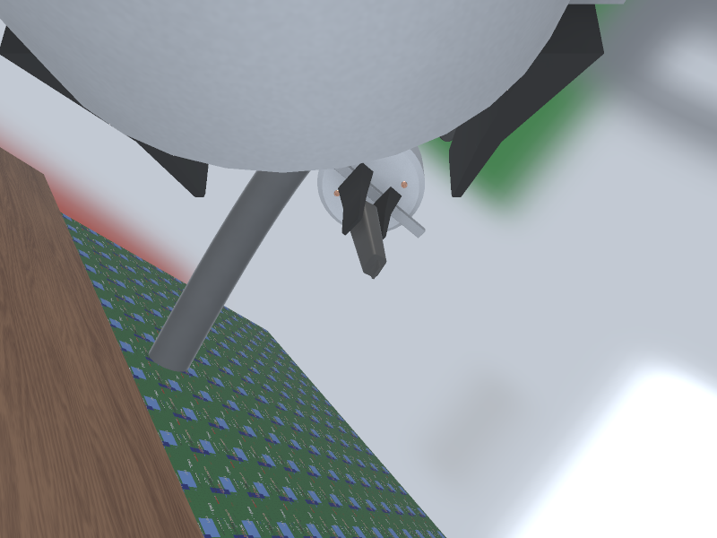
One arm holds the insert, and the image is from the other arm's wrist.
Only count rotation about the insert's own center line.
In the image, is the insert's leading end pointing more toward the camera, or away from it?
toward
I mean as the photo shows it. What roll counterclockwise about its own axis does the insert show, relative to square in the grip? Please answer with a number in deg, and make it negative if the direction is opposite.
10
